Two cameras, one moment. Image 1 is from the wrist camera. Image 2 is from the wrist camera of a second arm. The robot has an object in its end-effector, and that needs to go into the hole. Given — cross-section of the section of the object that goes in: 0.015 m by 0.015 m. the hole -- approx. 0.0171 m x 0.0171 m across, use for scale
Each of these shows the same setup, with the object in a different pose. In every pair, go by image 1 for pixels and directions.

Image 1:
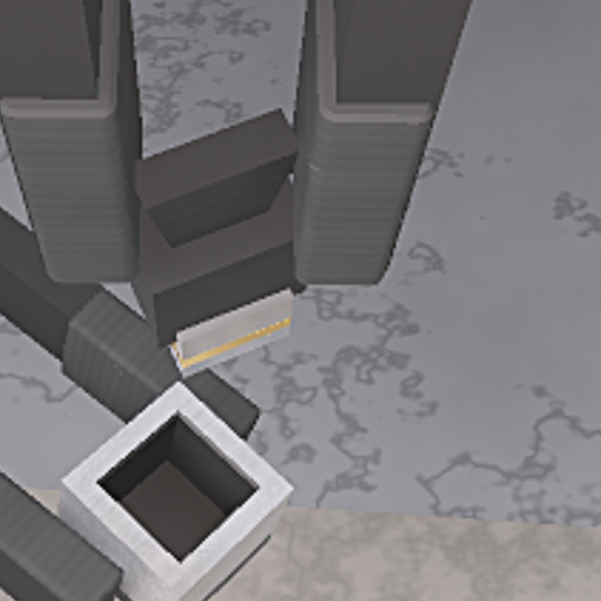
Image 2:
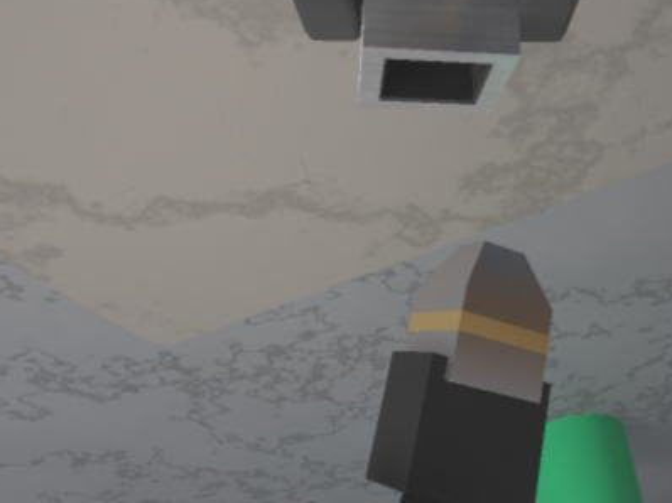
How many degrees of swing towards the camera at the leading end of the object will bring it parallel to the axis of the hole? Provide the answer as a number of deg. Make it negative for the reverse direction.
10
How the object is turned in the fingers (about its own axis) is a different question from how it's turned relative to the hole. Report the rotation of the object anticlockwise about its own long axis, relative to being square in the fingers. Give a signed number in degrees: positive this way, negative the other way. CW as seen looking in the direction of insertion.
24
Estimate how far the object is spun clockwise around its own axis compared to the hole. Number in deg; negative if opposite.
22
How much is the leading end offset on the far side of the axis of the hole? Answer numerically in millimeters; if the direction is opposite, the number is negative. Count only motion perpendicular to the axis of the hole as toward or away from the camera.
10.4
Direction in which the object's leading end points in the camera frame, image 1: [-0.04, 0.34, 0.94]

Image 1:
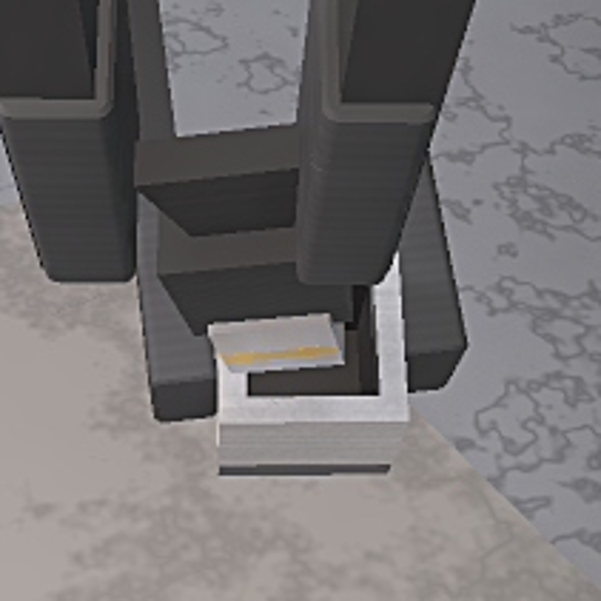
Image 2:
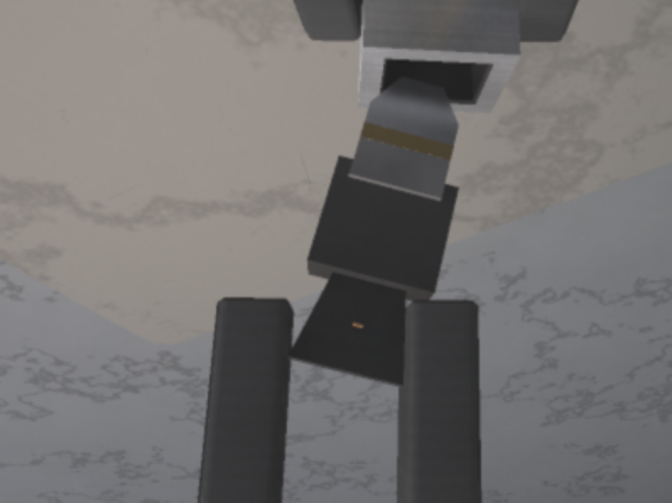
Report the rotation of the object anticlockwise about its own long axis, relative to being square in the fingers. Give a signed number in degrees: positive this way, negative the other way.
0
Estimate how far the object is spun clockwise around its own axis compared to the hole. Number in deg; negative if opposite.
1
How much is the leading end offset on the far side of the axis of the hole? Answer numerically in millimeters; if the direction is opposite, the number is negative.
-1.5
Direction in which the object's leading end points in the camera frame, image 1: [0.20, 0.38, 0.90]

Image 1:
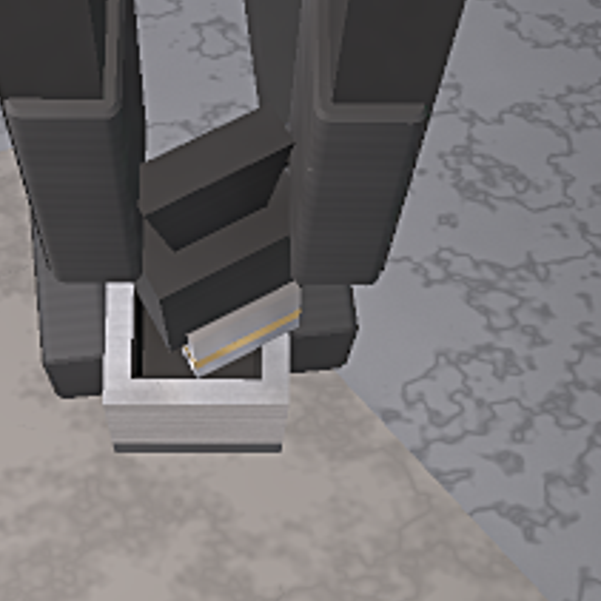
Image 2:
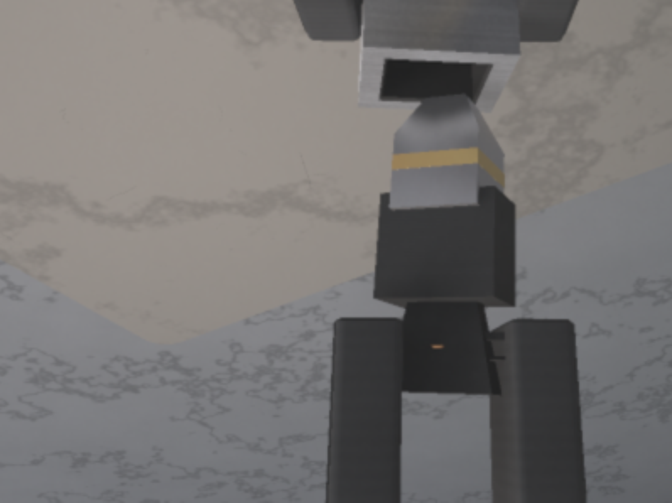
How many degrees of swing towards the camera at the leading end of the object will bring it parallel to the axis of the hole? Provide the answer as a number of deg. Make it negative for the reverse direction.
1
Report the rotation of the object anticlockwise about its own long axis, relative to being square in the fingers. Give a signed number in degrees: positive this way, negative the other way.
28
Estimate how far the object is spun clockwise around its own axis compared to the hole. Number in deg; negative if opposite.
-28
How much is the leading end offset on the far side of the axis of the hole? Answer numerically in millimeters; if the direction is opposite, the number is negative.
-2.4
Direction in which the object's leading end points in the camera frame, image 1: [0.00, 0.34, 0.94]

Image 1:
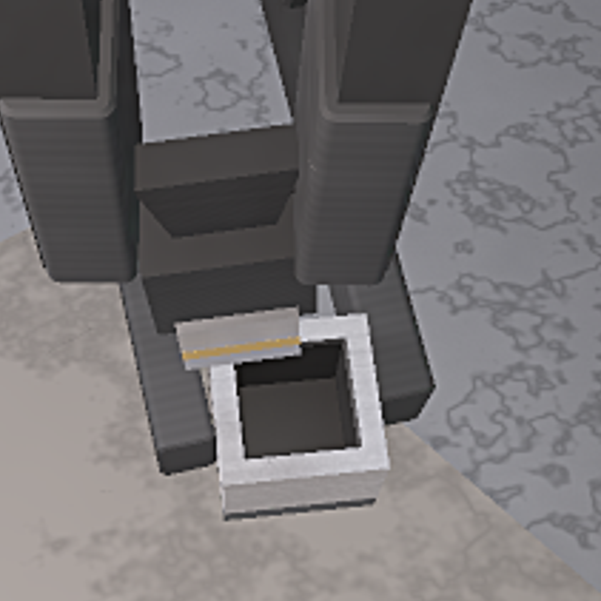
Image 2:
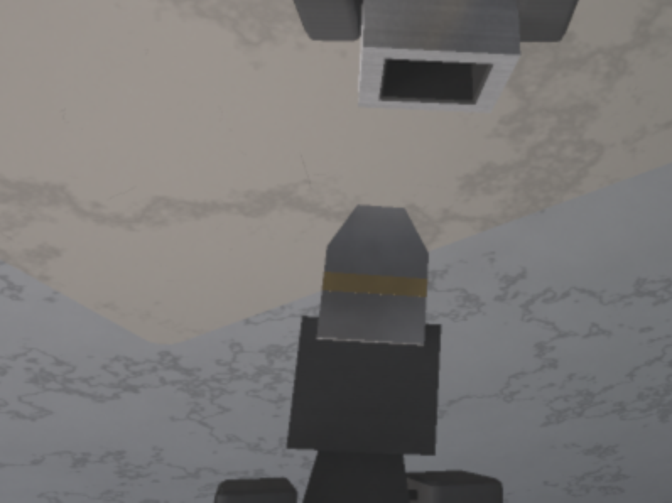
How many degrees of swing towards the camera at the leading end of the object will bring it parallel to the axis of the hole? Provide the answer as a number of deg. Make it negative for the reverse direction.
0
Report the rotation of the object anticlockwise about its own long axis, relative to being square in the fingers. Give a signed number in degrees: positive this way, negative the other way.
7
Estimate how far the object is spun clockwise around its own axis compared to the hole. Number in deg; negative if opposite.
-1
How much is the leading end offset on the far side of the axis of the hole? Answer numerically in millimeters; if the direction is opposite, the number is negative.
0.8
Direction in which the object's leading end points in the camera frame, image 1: [0.03, 0.35, 0.93]
